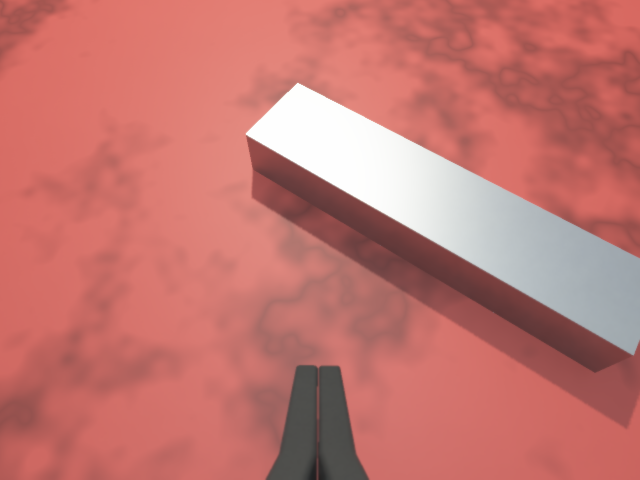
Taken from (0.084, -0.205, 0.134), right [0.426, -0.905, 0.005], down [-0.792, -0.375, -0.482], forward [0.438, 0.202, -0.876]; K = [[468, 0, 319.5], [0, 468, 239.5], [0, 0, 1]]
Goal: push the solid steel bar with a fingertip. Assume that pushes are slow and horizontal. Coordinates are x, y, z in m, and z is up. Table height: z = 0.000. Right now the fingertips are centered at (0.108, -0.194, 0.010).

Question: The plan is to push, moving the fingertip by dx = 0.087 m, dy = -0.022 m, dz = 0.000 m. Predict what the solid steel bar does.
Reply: It slides, and turns counterclockwise by about 35° (seen from above).
